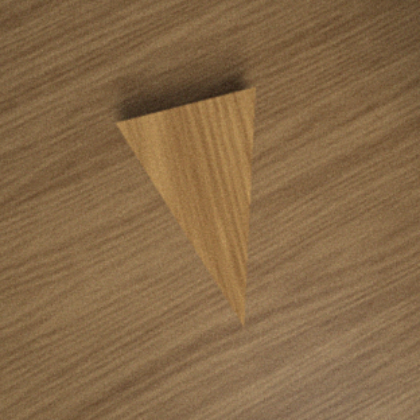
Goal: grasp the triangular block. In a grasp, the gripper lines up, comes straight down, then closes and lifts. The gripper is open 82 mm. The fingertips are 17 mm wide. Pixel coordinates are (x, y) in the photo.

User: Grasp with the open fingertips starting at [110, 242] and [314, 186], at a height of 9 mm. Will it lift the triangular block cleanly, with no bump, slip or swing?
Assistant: Yes
